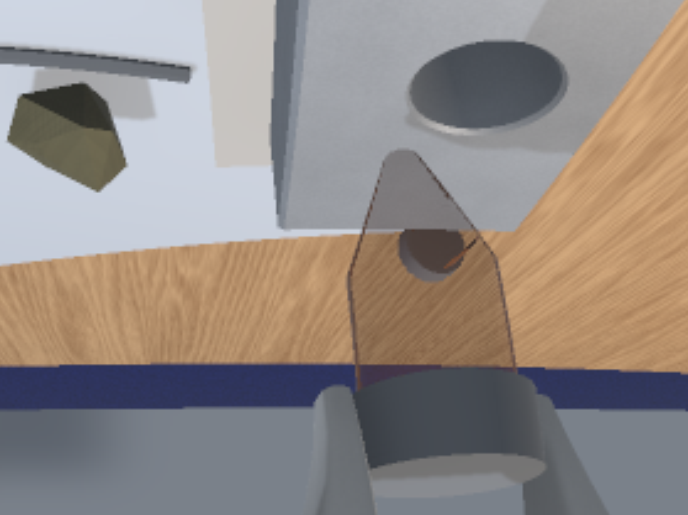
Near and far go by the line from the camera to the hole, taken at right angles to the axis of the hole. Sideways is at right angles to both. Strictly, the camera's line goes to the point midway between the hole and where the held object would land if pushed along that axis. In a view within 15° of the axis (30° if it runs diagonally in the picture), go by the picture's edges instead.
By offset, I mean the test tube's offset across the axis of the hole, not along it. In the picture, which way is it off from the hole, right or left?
left

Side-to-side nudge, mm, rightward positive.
17 mm

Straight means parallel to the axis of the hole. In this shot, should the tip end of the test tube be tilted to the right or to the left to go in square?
It should be tilted to the right.

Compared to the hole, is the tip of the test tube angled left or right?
Left.

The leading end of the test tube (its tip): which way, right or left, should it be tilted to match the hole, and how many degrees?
Right, 2°

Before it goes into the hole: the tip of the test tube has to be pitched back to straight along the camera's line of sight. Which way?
Toward the lens

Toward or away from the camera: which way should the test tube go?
Toward the camera

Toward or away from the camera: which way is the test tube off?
Away from the camera
